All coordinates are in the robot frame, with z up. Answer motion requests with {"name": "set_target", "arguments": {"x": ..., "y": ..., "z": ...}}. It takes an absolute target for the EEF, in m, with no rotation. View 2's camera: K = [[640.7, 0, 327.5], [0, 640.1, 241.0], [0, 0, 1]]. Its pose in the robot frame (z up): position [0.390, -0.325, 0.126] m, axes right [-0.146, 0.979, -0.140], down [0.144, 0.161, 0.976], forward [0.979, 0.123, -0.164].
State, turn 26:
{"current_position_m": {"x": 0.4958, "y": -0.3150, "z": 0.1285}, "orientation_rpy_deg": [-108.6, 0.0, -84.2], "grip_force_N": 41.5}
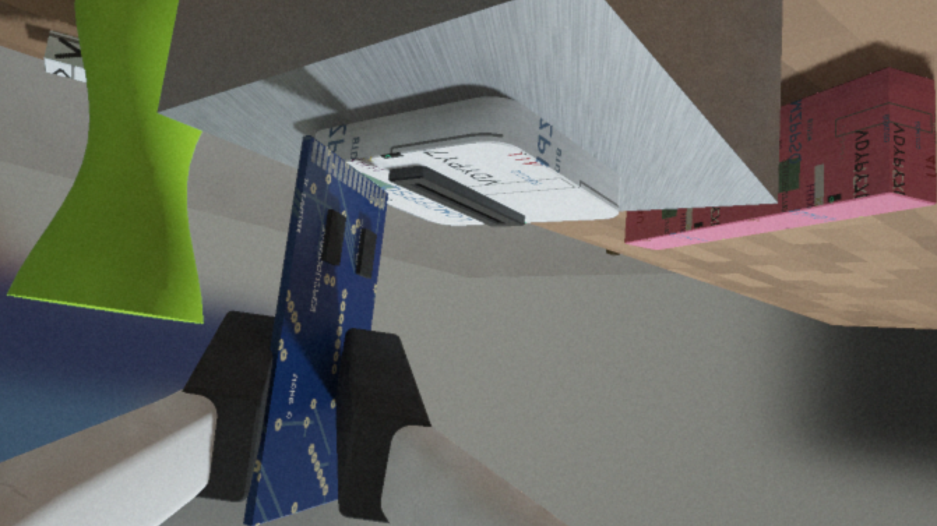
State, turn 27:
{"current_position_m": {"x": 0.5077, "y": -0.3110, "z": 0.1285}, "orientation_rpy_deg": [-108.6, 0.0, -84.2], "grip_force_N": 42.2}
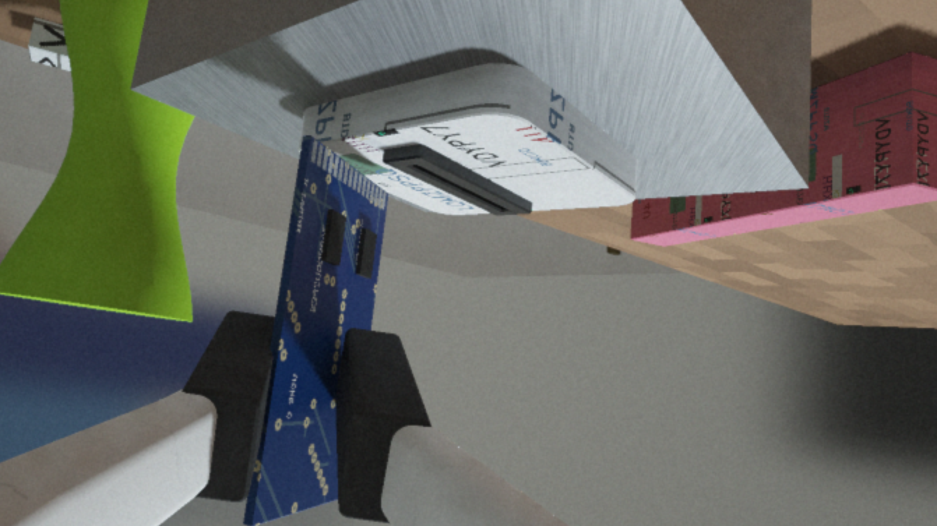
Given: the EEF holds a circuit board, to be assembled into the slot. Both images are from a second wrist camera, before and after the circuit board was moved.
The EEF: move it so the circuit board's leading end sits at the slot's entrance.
{"name": "set_target", "arguments": {"x": 0.5170, "y": -0.2862, "z": 0.1264}}
